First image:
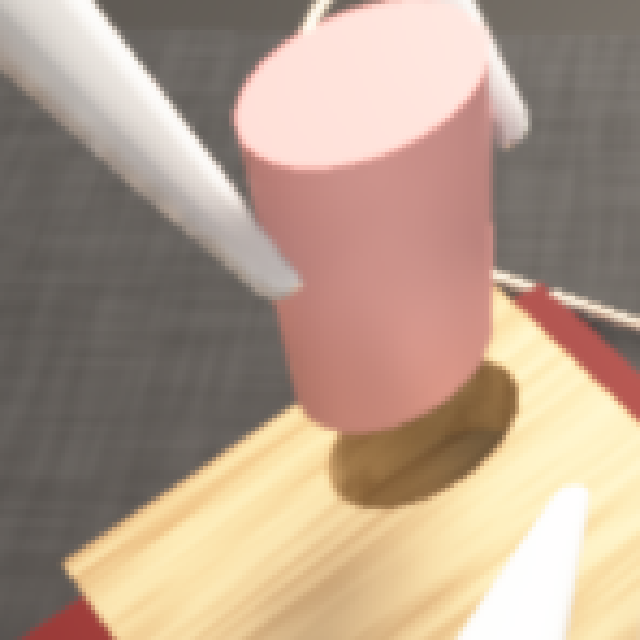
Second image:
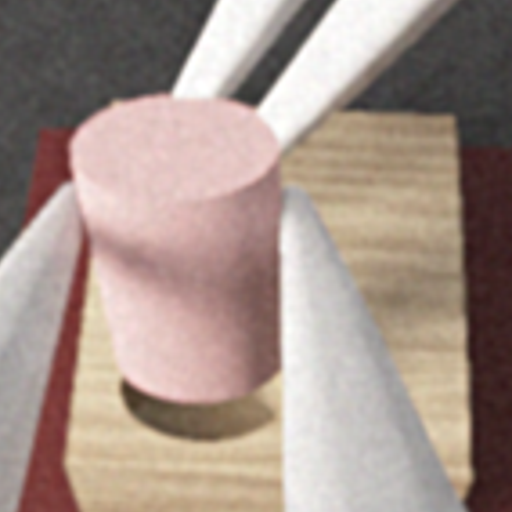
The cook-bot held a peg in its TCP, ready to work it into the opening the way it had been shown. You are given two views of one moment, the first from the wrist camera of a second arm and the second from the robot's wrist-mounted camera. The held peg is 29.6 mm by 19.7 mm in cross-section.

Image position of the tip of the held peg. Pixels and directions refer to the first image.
(396, 354)
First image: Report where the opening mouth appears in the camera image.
(425, 430)
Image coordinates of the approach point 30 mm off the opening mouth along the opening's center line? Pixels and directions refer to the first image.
(389, 304)
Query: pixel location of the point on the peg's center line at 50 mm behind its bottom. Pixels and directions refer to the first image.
(368, 103)
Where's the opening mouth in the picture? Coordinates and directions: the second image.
(202, 390)
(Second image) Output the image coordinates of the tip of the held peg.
(202, 352)
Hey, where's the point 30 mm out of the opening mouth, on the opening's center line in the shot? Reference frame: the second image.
(197, 315)
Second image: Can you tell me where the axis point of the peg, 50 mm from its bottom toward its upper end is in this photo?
(176, 164)
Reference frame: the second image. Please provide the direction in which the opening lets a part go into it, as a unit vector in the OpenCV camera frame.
[0.00, 0.67, 0.75]
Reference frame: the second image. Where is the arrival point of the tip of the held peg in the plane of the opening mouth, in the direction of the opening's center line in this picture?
(204, 395)
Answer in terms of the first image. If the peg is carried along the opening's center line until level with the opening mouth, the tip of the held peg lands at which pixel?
(418, 428)
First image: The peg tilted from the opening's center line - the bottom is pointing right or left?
left
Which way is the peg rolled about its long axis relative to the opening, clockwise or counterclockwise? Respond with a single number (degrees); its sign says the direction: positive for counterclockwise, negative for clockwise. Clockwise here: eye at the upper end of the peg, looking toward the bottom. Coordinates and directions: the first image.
2.0
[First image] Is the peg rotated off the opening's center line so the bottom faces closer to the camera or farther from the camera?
farther
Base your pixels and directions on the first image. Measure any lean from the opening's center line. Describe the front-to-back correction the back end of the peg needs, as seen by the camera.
Leaning away from the camera
